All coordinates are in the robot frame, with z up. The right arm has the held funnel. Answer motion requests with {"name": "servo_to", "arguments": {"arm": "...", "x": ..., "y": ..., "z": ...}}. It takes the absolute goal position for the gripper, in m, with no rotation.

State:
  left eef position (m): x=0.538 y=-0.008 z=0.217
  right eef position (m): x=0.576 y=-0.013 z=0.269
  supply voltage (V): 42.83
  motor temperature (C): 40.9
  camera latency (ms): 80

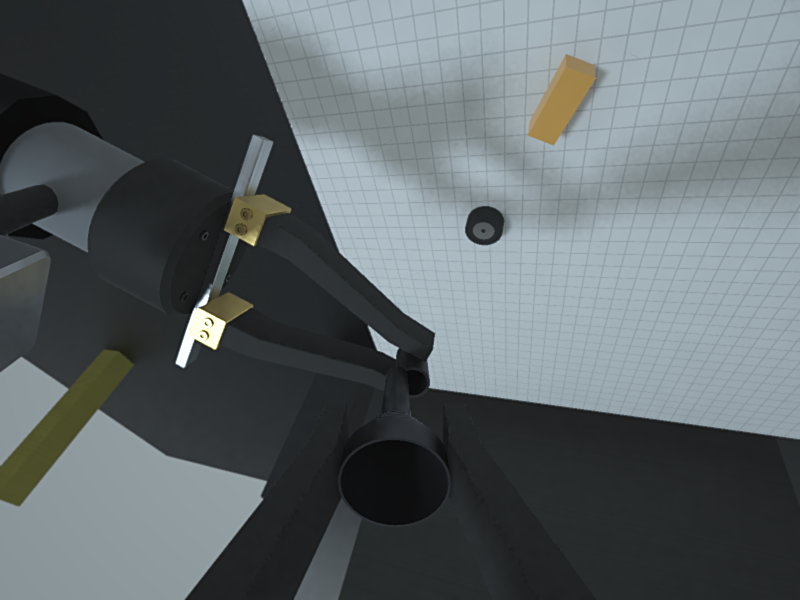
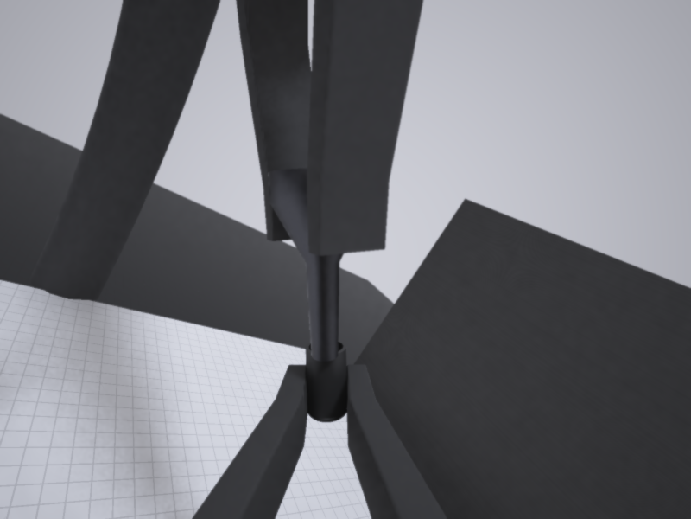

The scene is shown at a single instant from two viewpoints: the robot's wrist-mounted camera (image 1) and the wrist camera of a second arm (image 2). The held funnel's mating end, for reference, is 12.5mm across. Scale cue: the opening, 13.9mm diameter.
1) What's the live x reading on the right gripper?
0.576 m
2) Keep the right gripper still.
{"name": "servo_to", "arguments": {"arm": "right", "x": 0.576, "y": -0.013, "z": 0.269}}
